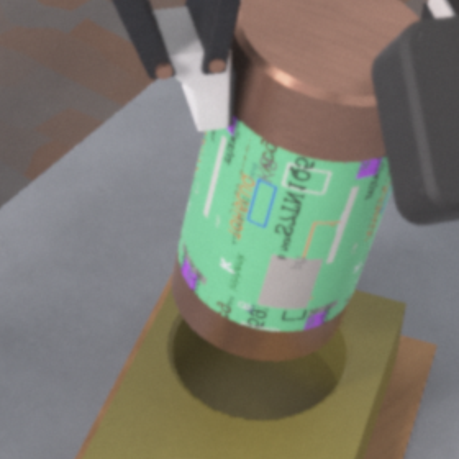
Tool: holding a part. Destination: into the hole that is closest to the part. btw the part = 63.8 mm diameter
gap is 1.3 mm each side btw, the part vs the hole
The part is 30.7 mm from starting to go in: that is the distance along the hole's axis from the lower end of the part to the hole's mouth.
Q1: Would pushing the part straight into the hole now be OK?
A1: Not yet. Tilt the part's tail end 9° left, pivoting on its bottom. Move the part 2.1 mm right and 1.8 mm away from the camera. Then slide it straight in.
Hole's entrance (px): (260, 346)
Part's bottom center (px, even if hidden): (258, 294)
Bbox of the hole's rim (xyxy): [172, 282, 346, 416]
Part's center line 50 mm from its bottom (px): (287, 197)
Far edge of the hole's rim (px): (264, 282)
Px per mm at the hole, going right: 2.6
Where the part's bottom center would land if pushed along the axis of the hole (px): (254, 349)
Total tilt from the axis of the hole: 9°
